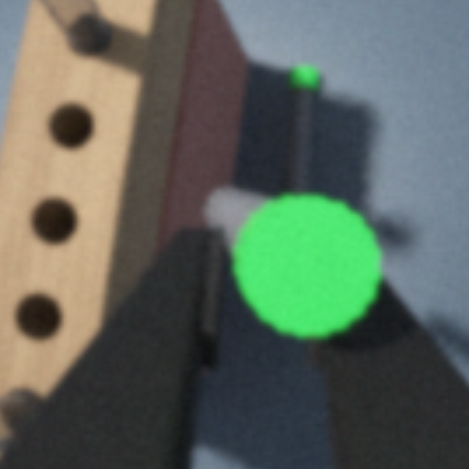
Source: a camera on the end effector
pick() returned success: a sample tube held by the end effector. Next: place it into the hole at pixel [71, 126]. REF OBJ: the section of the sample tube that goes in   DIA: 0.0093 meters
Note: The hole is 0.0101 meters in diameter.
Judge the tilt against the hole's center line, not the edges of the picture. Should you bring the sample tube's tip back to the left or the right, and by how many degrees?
The right, 6°
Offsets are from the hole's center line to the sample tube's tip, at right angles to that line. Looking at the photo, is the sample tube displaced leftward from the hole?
No
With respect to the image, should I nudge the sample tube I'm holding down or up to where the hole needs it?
up
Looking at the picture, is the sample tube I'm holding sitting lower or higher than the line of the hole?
lower
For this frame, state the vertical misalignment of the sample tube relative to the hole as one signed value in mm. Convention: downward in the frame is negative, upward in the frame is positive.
-18.5 mm
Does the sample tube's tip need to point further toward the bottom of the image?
Yes
